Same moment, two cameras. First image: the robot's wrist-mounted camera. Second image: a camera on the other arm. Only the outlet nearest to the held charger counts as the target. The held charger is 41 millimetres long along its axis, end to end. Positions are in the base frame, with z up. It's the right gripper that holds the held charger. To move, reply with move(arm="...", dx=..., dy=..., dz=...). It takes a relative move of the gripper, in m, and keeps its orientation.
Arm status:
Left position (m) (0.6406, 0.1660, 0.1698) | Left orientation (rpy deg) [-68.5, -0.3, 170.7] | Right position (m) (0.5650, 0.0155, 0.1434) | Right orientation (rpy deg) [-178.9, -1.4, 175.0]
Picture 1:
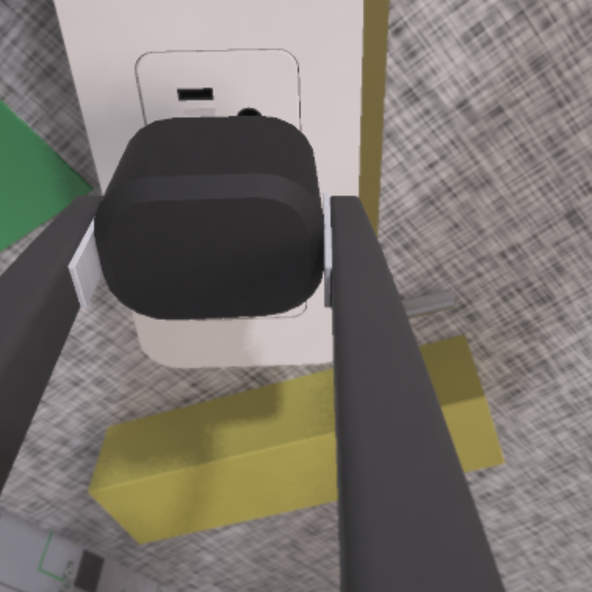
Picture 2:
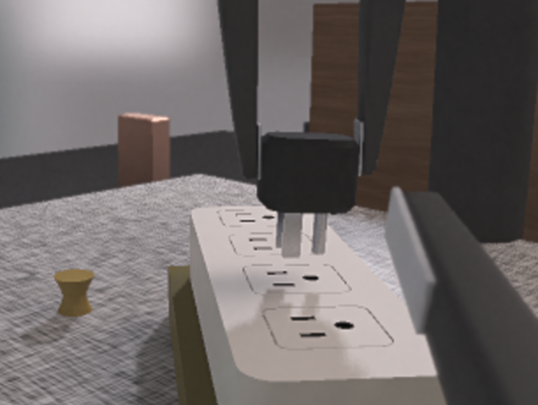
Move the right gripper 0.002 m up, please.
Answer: move(arm="right", dx=0.0000, dy=0.0000, dz=0.0020)
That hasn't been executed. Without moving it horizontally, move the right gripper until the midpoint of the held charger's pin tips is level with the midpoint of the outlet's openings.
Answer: move(arm="right", dx=0.0000, dy=0.0000, dz=-0.0092)
